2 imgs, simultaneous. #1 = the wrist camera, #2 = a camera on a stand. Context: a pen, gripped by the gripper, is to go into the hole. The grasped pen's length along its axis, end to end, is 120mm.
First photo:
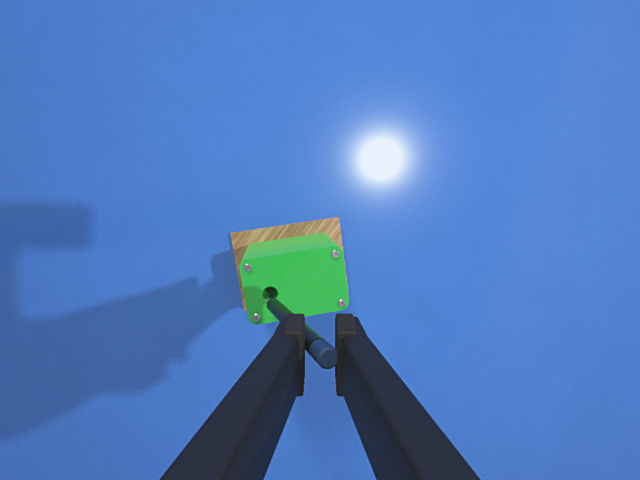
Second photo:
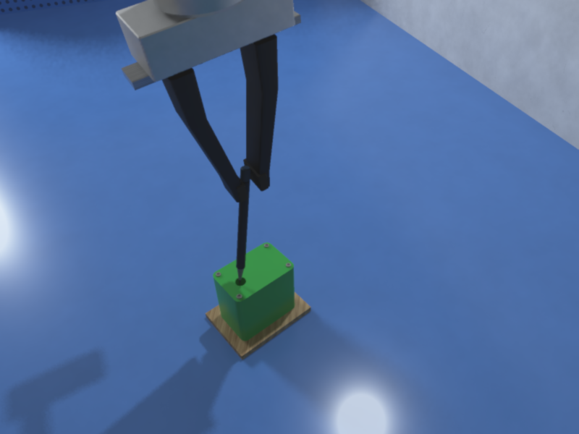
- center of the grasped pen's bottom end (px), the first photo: (267, 298)
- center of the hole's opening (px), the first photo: (270, 294)
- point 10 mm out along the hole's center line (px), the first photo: (270, 298)
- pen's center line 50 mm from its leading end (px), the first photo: (284, 315)
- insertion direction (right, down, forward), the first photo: [-0.12, -0.15, 0.98]
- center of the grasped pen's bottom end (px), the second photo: (239, 283)
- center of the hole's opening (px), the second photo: (240, 281)
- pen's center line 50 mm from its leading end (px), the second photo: (242, 239)
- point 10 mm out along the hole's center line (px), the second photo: (239, 274)
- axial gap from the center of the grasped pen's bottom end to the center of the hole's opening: 1 mm
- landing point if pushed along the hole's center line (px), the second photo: (239, 284)
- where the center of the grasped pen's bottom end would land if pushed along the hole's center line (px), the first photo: (267, 298)
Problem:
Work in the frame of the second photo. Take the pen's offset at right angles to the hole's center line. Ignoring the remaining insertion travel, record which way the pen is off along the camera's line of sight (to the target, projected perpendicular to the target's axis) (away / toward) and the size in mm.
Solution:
Toward, 3 mm
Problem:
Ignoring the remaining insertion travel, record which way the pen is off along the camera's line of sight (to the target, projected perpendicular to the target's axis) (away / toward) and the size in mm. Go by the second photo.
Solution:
Toward, 3 mm
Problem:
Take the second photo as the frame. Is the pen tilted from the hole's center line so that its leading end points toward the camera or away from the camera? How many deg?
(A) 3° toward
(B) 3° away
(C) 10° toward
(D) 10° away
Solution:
C
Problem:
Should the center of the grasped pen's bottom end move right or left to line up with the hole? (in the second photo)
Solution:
right
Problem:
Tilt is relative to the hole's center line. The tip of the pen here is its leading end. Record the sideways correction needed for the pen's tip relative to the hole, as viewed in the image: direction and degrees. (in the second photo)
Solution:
Right, 9°
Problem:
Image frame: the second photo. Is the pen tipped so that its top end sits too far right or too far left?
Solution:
right
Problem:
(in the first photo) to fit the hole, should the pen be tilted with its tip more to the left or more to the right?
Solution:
right
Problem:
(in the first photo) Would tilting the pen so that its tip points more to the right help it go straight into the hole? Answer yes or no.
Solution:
yes
